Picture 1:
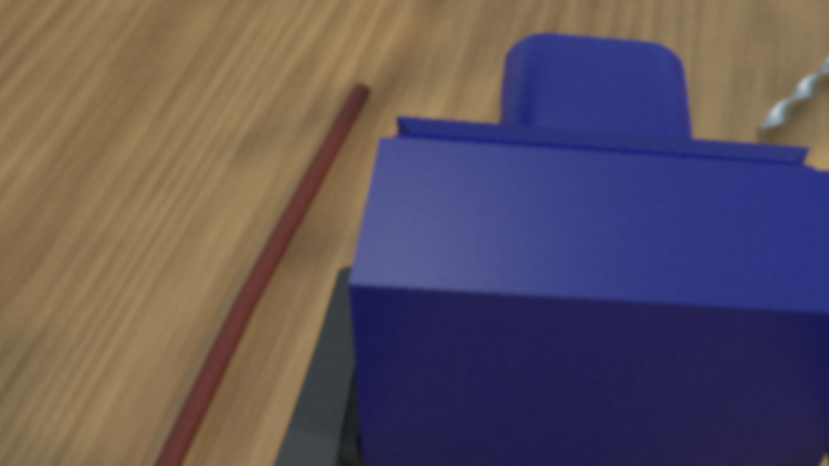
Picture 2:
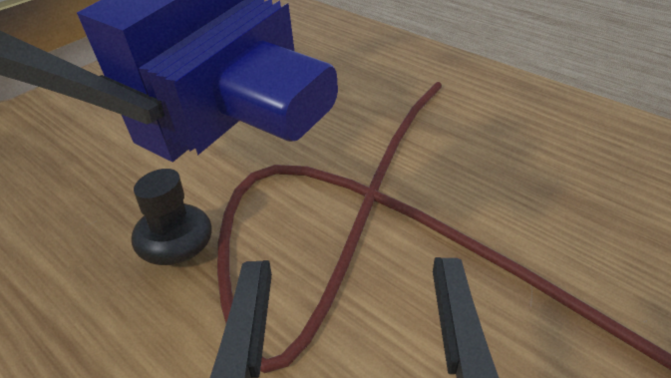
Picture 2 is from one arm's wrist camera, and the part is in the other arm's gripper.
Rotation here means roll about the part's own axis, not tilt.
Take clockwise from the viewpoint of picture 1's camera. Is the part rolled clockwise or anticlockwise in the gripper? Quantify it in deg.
Clockwise, 7 deg
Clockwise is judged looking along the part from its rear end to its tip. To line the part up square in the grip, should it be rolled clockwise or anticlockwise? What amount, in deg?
Anticlockwise, 7 deg
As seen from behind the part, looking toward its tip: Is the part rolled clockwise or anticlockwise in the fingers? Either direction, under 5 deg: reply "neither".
Clockwise
